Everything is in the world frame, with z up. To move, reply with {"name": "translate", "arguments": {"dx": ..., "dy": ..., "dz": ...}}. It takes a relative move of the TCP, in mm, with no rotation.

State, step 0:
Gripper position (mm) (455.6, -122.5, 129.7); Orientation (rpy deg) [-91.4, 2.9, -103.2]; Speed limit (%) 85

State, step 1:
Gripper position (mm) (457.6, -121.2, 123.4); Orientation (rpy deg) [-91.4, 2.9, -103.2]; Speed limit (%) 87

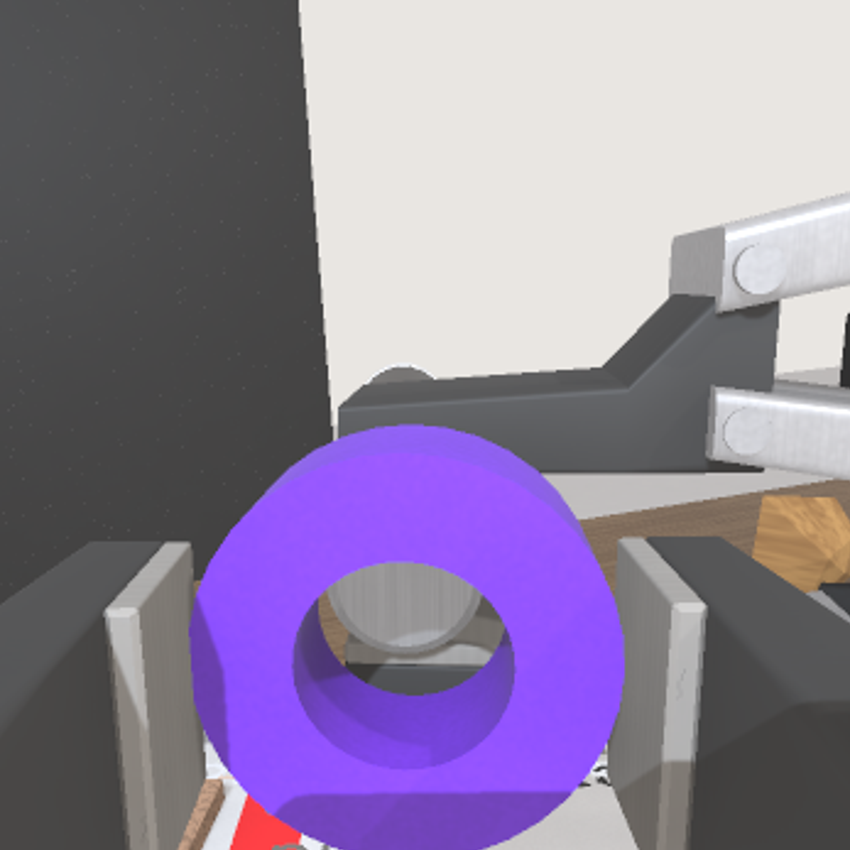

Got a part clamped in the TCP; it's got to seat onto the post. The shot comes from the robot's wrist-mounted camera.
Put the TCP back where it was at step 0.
{"name": "translate", "arguments": {"dx": -2.0, "dy": -1.3, "dz": 6.3}}
